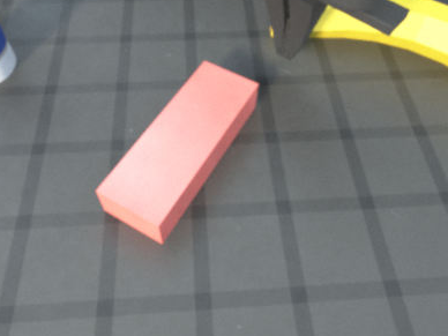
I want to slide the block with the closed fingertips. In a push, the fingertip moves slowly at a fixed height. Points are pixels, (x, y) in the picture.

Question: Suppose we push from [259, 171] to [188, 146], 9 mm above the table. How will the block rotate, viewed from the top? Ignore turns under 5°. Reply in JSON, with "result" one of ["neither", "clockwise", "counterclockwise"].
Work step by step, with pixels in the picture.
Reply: In the picture, it goes mostly left.
The center of mass is at [185, 144].
The push's line passes through the center of mass.
Pushing left, through the center of mass, slides it with almost no turn.
Answer: {"result": "neither"}
